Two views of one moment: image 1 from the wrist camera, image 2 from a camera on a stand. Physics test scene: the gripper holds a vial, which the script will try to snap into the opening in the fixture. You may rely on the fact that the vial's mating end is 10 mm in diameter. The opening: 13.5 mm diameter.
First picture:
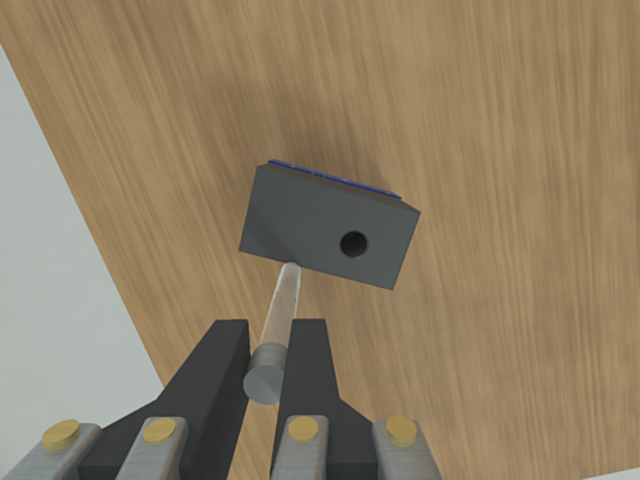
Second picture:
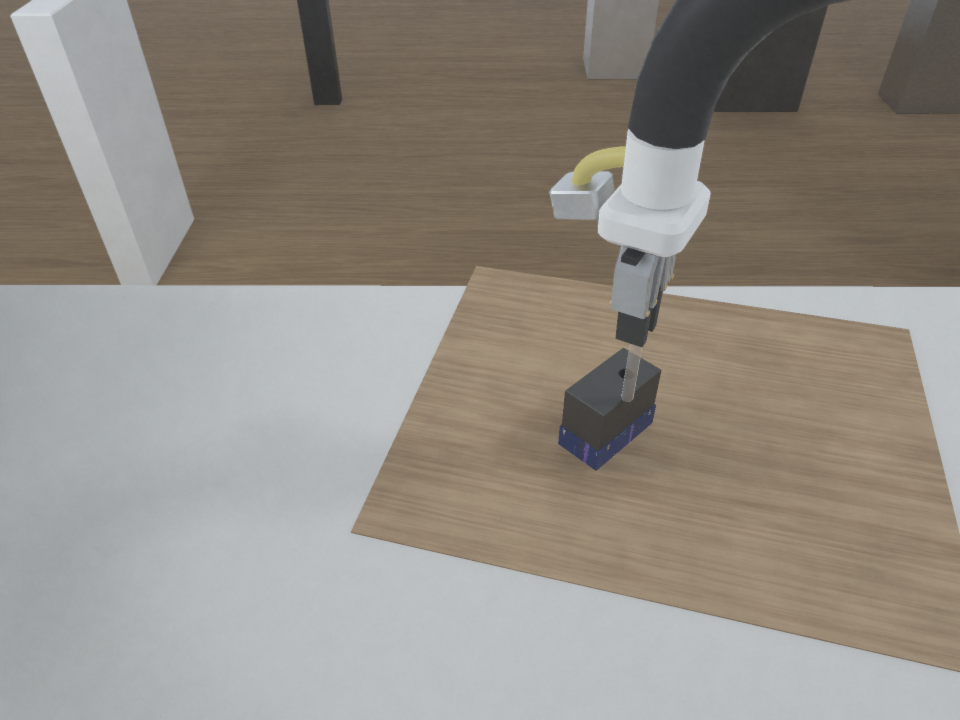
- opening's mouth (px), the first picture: (353, 245)
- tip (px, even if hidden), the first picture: (291, 271)
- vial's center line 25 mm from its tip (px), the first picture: (286, 292)
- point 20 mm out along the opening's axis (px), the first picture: (358, 257)
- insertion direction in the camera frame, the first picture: [-0.01, -0.26, 0.97]
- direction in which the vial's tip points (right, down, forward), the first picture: [-0.01, -0.26, 0.97]
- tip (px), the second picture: (627, 398)
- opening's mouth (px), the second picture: (626, 373)
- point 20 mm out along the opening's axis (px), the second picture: (629, 356)
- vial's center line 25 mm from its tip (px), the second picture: (630, 376)
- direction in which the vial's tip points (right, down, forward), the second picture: [0.01, 0.74, 0.67]
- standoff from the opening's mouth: 2.2 mm
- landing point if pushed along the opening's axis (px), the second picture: (626, 400)
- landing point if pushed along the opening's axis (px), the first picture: (291, 269)
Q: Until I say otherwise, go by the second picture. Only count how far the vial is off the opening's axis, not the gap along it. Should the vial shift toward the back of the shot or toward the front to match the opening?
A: Toward the back
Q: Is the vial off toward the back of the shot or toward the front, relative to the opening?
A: Toward the front
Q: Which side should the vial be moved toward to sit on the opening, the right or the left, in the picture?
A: left
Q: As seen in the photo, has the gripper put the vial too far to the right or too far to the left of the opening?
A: It has put it too far to the right.
